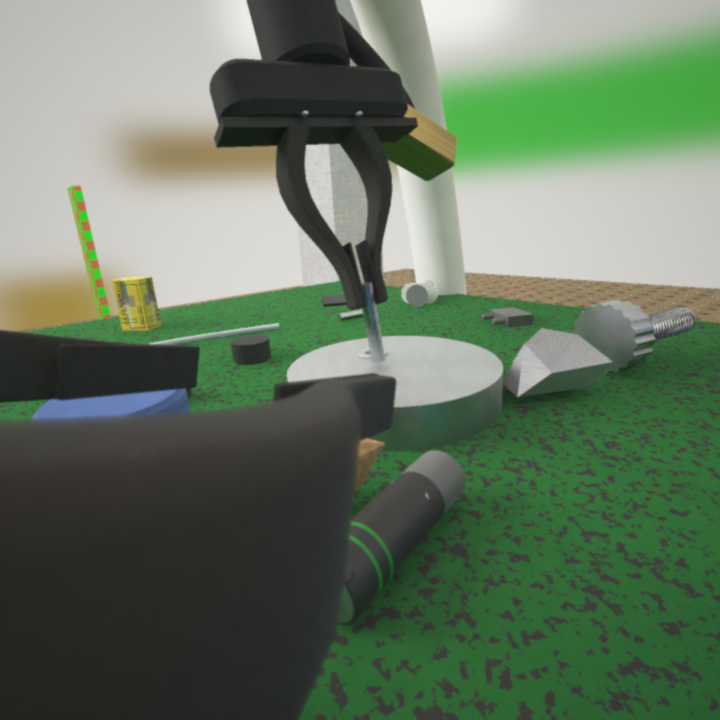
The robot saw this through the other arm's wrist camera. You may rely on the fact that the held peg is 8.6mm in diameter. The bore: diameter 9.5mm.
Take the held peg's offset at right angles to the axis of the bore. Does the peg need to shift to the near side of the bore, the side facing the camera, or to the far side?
far
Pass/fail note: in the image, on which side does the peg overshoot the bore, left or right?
Right
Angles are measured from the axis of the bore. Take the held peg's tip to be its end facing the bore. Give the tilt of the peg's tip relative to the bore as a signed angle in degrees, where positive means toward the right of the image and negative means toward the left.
+7°
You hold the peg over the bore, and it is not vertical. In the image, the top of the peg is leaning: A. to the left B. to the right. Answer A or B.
A
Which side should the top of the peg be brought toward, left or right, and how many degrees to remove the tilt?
Right, 7°
